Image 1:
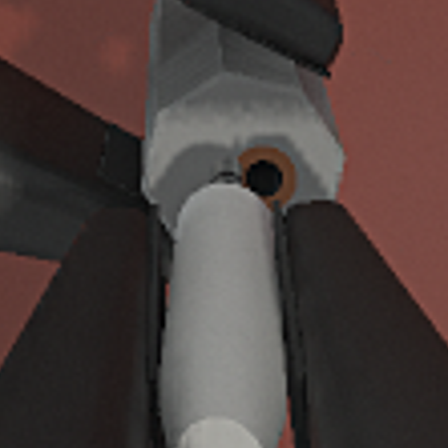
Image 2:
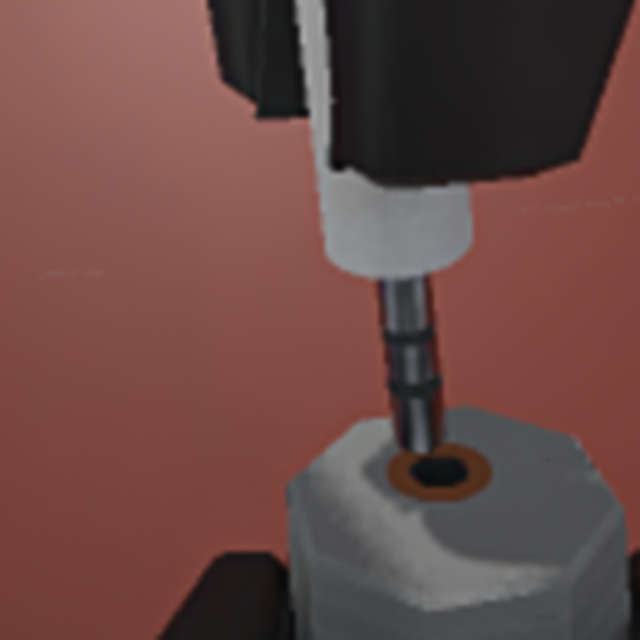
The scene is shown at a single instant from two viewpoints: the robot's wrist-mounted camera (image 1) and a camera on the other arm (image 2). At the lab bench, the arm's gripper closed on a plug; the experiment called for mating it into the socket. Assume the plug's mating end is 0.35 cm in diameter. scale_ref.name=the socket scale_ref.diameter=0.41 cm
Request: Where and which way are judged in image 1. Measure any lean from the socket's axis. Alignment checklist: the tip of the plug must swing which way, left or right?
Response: left
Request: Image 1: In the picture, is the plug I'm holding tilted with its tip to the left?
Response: No
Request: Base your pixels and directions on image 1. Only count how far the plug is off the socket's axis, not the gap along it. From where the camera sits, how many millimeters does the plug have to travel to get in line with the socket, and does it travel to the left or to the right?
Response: 3.7 mm, to the right
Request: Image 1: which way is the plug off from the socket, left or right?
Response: left
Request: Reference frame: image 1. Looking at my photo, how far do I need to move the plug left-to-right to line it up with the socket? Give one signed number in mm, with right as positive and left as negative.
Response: +3.7 mm
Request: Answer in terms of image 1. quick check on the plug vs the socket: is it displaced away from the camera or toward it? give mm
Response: toward the camera, 3.6 mm
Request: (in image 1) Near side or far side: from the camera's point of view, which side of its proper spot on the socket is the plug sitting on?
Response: Near side
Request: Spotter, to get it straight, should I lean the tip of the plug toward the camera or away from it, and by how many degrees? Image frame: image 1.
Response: Toward the camera, 5.5°
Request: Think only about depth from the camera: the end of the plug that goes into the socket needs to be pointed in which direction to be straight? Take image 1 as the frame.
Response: Toward the camera
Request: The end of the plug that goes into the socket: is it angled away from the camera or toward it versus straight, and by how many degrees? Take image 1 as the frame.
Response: Away from the camera, 5.5°
